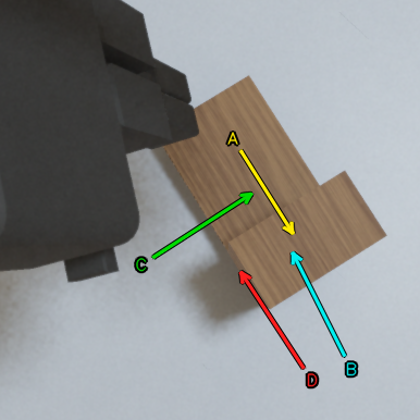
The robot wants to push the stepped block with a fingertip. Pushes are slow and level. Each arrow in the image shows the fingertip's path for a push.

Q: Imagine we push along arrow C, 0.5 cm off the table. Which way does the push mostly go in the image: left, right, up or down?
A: right

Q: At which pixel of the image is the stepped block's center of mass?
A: [278, 219]

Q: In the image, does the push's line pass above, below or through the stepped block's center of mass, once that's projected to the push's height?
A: Above it

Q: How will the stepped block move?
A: It slides, and turns clockwise by about 35° (seen from above).
